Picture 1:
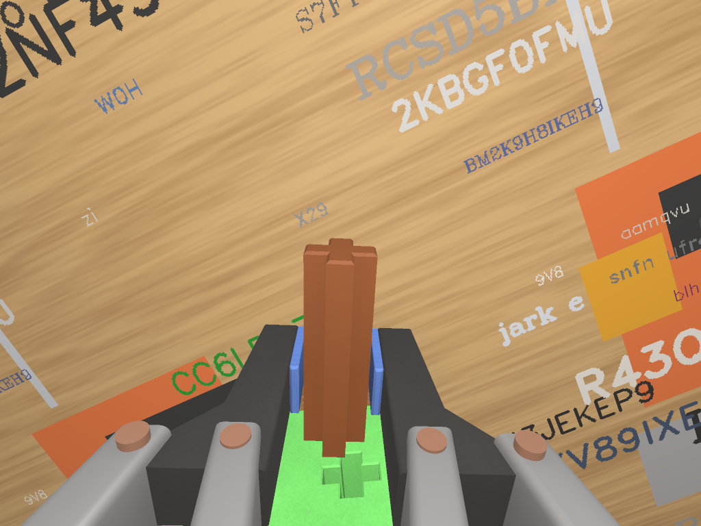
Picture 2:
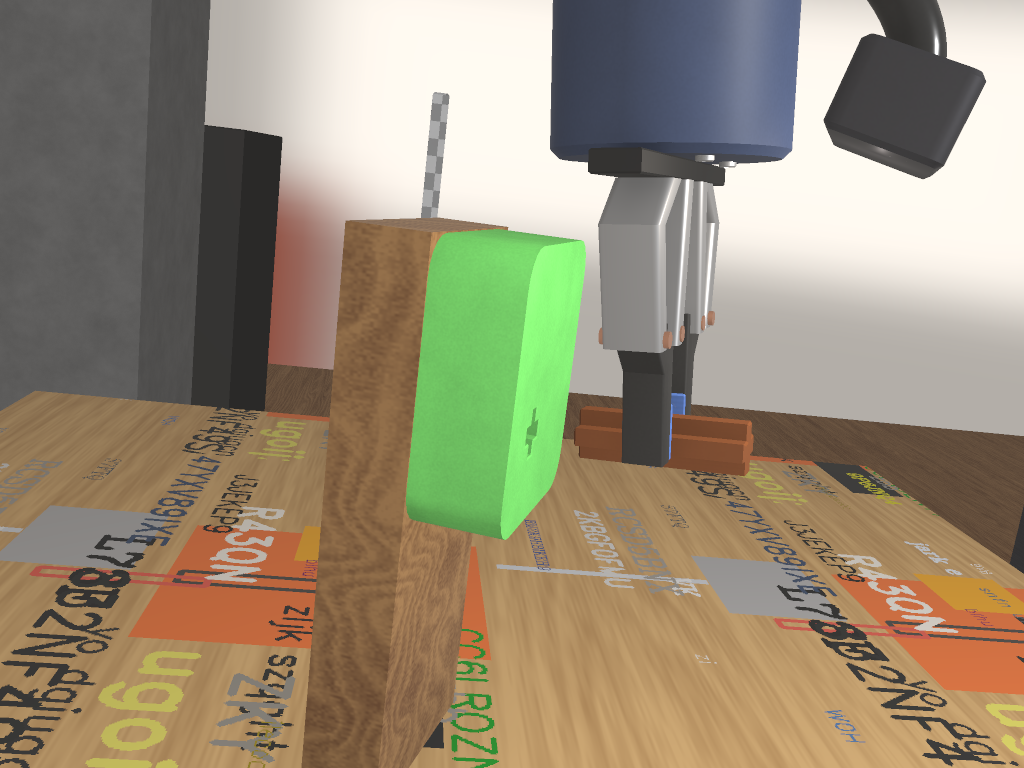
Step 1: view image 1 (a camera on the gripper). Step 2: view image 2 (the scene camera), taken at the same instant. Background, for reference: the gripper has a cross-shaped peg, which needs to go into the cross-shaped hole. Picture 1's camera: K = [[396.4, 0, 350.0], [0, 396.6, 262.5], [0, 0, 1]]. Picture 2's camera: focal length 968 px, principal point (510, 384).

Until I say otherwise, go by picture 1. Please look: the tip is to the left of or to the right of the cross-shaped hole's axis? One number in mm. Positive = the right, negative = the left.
-3.4

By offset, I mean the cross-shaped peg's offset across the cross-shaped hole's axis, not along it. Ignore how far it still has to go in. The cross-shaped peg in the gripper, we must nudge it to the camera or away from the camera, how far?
Away from the camera, 2.2 mm.

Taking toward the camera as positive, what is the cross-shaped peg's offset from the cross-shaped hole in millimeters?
2.2 mm

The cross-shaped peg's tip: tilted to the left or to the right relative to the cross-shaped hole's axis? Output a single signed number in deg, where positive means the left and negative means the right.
6.2

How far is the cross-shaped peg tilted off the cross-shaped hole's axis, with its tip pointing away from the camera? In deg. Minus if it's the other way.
6.9
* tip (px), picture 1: (334, 434)
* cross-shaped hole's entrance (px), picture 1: (350, 472)
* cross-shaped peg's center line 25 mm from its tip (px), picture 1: (337, 352)
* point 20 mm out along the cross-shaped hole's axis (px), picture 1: (344, 409)
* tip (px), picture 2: (581, 431)
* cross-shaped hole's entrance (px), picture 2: (532, 433)
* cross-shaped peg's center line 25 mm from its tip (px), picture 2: (661, 439)
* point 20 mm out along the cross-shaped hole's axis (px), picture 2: (595, 444)
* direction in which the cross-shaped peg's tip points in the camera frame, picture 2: [-0.92, -0.08, 0.37]
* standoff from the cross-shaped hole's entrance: 14.6 mm
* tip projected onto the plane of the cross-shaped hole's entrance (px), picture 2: (536, 423)
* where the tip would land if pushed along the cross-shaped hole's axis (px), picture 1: (339, 480)

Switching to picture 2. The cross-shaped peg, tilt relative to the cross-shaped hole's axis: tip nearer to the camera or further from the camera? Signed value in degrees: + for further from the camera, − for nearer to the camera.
8.1

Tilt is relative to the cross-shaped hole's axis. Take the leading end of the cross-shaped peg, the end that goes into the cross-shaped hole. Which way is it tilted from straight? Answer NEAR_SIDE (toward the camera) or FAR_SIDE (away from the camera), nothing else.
FAR_SIDE
